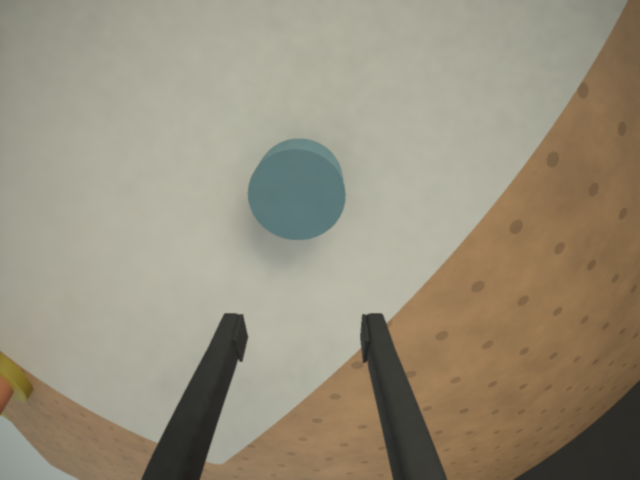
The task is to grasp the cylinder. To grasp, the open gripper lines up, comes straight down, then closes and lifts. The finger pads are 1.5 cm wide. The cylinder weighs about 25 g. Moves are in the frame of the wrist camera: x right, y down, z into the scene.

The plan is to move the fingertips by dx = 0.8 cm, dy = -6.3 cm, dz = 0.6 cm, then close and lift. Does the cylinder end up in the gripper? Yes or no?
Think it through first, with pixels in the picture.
Open fingertips: (265, 184) and (377, 183)
Their height above the table: 0.7 cm
Way in: a finger hits the cylinder at (260, 211).
Answer: No
